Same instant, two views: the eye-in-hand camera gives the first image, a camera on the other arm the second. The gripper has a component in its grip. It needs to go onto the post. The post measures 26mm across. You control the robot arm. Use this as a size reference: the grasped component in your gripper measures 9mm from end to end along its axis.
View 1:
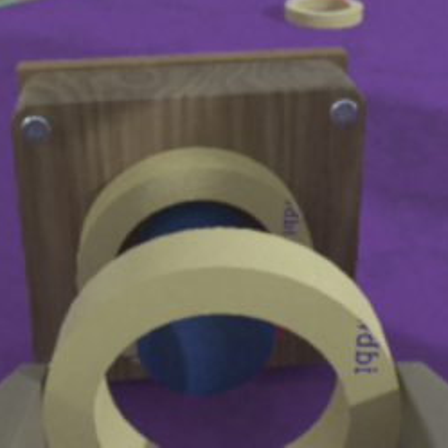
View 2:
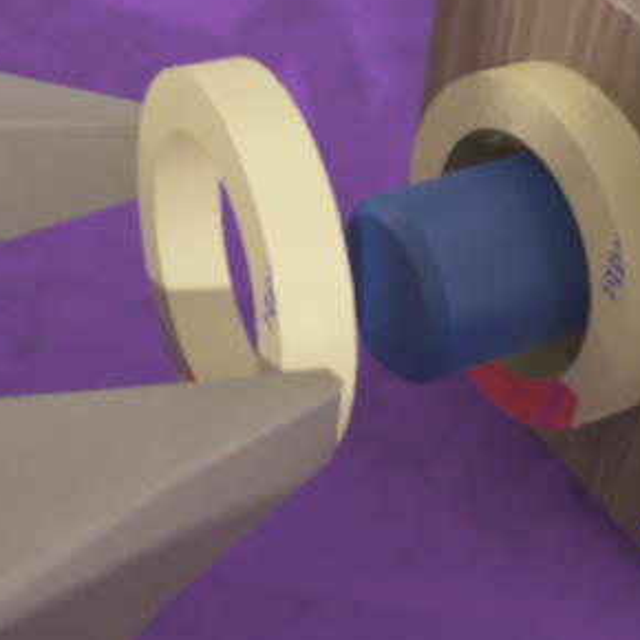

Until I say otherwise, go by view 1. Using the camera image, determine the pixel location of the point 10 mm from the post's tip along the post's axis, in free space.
[213, 391]
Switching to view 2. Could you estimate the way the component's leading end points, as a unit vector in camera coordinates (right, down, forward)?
[0.93, -0.21, 0.30]
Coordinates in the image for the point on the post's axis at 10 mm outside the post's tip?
[316, 315]
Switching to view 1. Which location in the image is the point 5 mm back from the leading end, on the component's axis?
[221, 397]
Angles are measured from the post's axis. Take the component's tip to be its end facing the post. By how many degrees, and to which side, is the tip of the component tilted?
6° to the right
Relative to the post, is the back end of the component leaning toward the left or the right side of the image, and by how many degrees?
Toward the left side, 6 degrees
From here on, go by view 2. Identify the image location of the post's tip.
[382, 295]
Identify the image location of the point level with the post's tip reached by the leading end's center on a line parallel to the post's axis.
[393, 226]
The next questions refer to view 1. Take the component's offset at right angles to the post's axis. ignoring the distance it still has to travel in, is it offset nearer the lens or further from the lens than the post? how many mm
nearer the lens, 11.4 mm
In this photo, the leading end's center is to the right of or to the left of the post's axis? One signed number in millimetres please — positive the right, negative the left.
1.5
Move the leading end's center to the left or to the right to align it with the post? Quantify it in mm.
left, 1.5 mm
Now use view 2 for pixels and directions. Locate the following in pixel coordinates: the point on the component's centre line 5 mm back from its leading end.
[233, 270]
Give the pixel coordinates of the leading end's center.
[271, 262]
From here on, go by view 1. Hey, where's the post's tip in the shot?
[207, 347]
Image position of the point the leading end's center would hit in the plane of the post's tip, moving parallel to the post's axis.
[208, 293]
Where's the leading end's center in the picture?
[220, 370]
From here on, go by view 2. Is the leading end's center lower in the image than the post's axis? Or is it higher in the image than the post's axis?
higher
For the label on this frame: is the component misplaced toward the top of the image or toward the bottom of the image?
Top
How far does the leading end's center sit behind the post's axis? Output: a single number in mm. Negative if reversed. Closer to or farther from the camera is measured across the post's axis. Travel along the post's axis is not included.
-8.2
